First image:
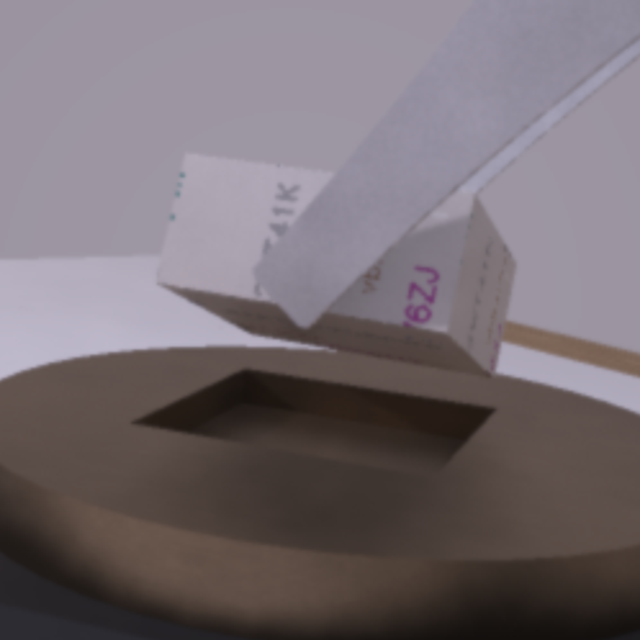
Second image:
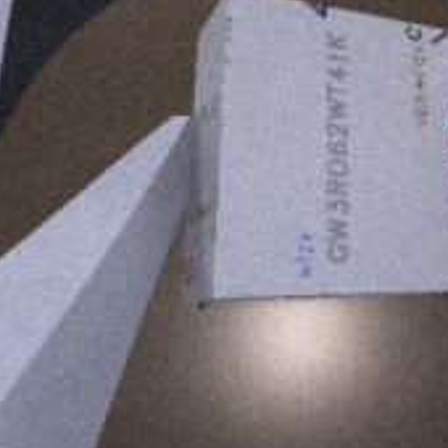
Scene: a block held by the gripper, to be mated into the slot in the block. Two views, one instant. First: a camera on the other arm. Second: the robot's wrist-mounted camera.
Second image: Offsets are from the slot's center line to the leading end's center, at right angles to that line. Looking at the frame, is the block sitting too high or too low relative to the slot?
Too low

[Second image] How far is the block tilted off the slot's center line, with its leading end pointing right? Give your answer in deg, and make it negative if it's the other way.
-19

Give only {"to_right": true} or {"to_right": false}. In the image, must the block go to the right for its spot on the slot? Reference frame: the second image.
{"to_right": true}

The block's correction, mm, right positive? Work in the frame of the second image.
3.2 mm

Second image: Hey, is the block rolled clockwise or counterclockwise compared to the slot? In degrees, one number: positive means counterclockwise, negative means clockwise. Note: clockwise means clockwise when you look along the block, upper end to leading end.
0
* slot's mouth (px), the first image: [326, 415]
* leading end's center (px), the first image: [335, 333]
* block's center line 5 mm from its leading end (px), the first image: [341, 309]
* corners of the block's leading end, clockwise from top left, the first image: [155, 282], [446, 332], [494, 378], [251, 334]
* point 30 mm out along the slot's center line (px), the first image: [338, 269]
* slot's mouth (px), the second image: [327, 180]
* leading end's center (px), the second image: [318, 170]
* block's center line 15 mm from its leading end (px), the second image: [345, 155]
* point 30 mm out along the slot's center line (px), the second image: [336, 148]
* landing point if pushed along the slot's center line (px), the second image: [314, 186]
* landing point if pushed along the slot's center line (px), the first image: [328, 419]
